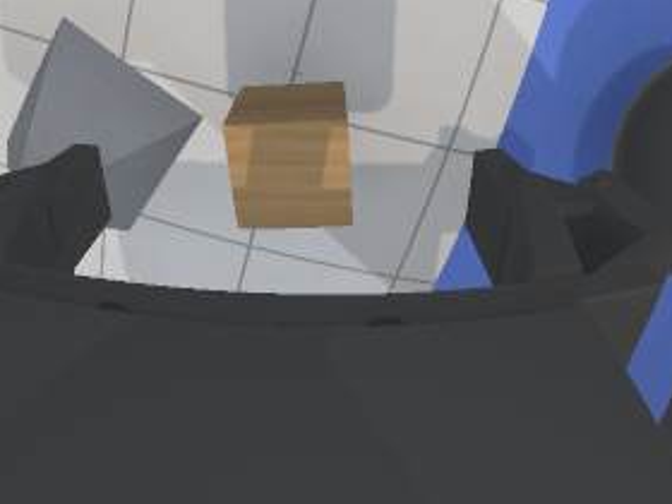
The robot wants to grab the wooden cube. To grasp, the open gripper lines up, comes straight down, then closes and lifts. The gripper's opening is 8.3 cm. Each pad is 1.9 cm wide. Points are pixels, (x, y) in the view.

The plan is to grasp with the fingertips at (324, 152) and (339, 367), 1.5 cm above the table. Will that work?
No
